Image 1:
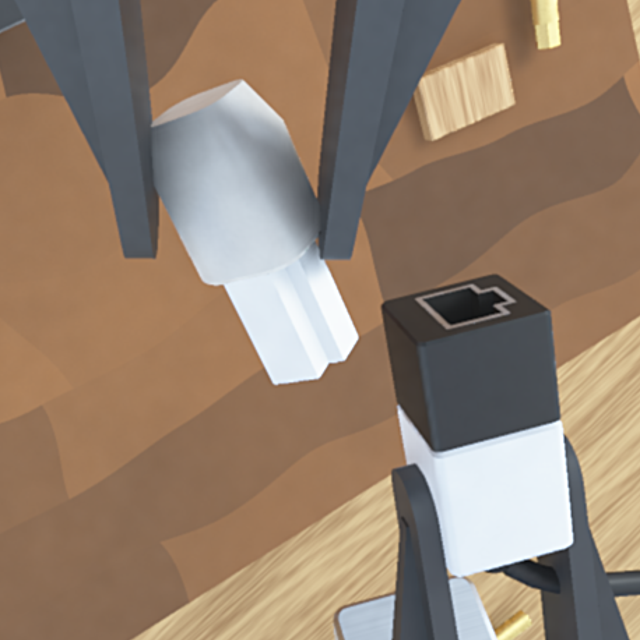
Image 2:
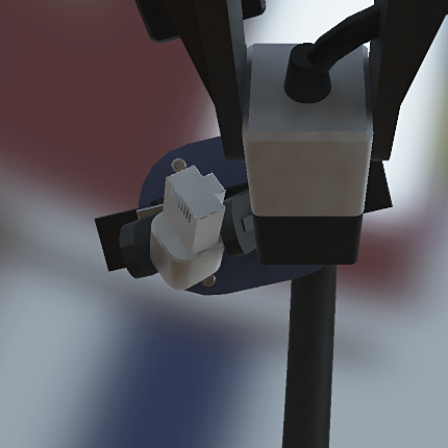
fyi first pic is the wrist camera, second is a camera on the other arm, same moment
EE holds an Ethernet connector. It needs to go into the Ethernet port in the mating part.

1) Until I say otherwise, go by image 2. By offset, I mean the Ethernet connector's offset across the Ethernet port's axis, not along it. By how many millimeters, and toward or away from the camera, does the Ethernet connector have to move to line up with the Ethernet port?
11.1 mm toward the camera.

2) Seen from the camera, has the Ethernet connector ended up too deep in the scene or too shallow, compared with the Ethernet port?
Too deep

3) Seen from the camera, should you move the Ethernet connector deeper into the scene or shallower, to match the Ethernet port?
Shallower

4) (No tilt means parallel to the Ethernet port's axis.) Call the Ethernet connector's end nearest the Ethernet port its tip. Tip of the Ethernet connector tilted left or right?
Right

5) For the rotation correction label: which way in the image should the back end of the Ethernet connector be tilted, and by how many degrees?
Right, 12°

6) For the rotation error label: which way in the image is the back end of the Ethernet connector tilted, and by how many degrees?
Left, 12°

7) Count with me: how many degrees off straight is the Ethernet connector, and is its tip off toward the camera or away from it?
3 degrees, toward the camera.

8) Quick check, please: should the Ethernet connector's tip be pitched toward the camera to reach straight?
No

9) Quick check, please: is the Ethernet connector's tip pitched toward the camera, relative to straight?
Yes

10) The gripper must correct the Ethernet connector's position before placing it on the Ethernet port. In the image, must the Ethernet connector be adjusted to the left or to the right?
To the right
